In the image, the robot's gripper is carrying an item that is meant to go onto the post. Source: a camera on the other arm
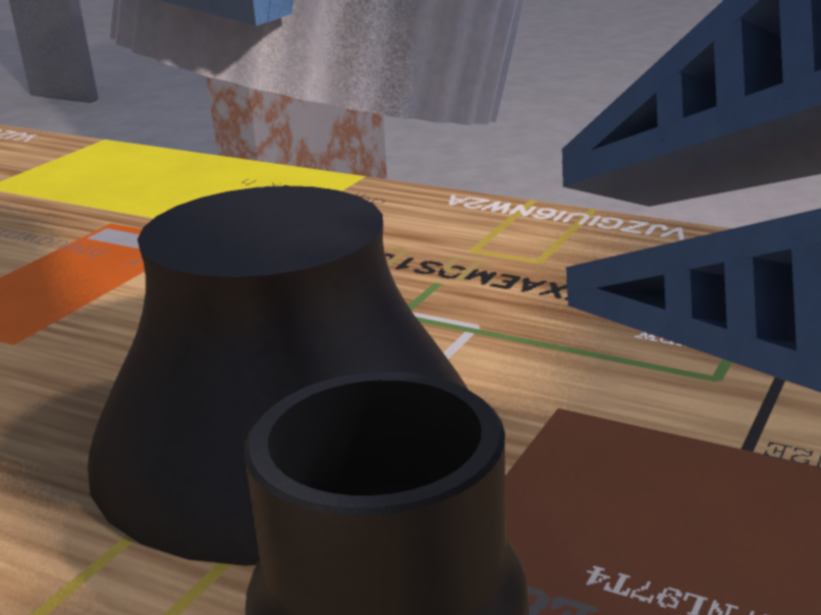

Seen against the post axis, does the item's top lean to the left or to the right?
right
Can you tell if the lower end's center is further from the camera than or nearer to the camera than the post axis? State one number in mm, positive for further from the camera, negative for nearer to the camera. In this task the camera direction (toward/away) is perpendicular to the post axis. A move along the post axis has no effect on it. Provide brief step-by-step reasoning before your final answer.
Lower end at (310, 76), post at (375, 432)
Gap along the axis ≈ 45.6 mm
Pushed straight on, it lands at (346, 461)
Its miss has a component of 26.0 px nearer to the camera
Scale that way ≈ 4.46 px/mm
Offset = 26.0 / 4.46 = 5.8 mm
Answer: -5.8
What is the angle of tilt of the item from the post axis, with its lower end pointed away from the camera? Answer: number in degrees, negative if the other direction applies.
-7
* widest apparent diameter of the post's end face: 251 px
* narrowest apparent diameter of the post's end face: 134 px
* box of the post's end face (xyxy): [249, 371, 499, 507]
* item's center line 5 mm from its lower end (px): (319, 23)
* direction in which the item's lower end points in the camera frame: [-0.22, 0.91, 0.35]
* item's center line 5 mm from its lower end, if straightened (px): (305, 23)
